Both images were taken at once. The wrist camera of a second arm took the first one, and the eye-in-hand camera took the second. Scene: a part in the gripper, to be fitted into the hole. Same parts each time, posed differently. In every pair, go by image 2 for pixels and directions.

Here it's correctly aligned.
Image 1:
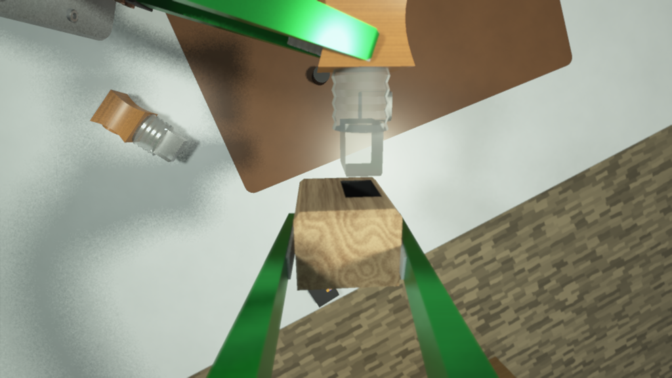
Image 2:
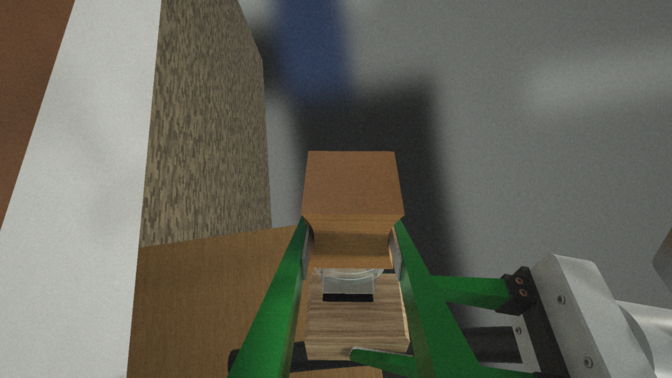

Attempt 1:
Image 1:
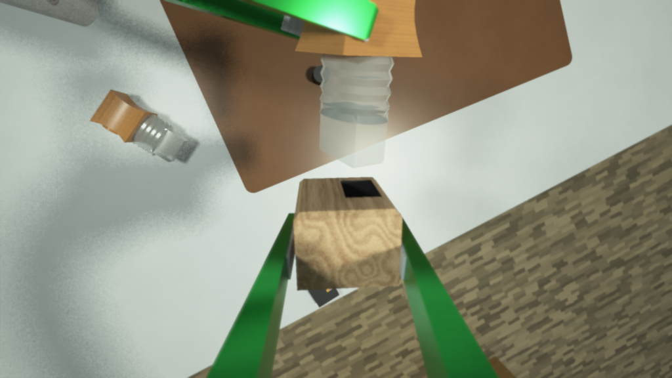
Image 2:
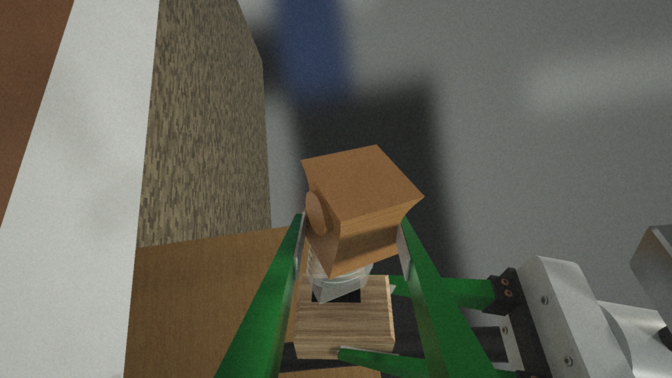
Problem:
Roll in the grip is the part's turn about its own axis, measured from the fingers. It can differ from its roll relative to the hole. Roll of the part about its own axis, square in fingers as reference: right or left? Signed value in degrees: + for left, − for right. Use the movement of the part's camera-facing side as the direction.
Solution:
-28
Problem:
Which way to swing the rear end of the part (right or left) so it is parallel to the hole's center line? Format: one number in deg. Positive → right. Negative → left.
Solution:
-8
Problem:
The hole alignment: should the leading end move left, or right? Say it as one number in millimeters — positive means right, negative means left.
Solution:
-0.1
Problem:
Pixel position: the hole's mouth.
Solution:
(336, 290)

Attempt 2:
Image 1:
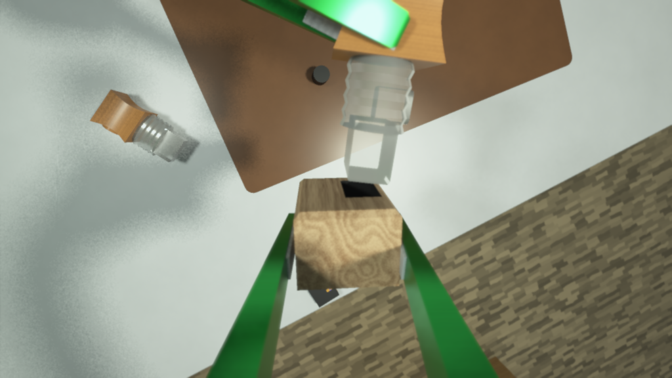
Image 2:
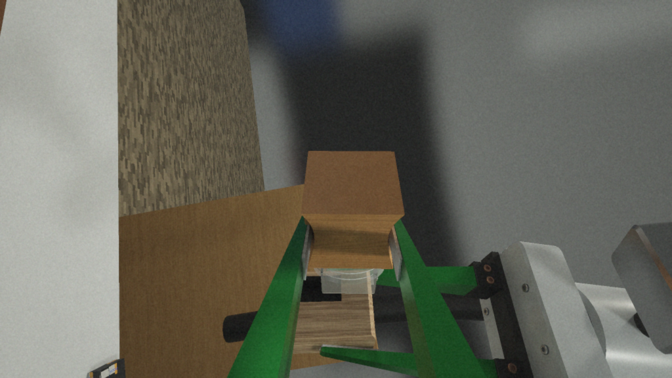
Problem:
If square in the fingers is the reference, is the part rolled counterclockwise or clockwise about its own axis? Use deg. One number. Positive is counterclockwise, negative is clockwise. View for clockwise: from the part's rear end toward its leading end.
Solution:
0
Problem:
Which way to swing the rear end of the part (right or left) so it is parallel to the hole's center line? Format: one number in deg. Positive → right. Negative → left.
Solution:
-1
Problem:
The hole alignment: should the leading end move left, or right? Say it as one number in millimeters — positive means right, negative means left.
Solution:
-17.4
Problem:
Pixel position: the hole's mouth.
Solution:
(316, 288)

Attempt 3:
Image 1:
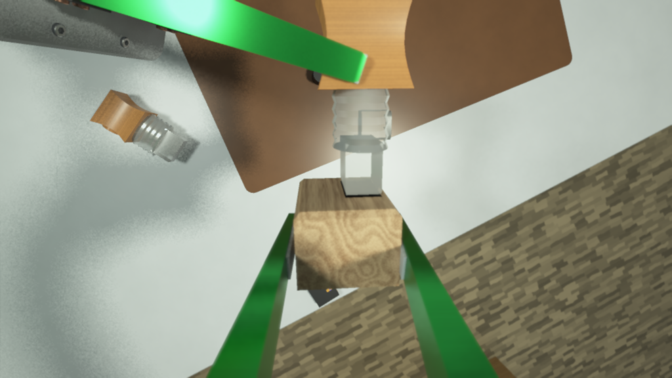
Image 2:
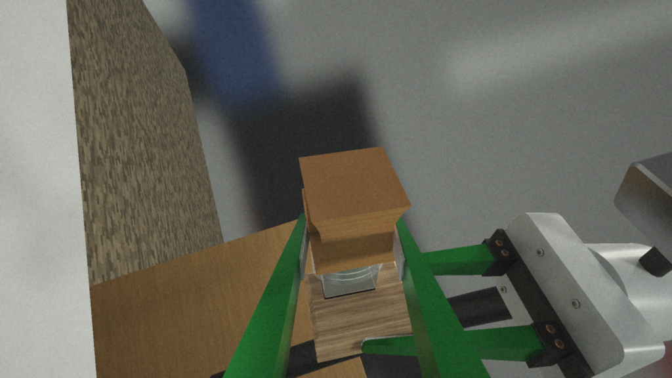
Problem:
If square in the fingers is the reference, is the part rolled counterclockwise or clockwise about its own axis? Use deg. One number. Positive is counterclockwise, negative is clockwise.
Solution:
13
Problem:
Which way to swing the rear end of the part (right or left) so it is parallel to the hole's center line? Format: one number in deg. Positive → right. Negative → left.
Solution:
0
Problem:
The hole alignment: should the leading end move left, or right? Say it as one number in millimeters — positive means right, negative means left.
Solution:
-0.1
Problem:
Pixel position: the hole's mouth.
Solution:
(347, 282)
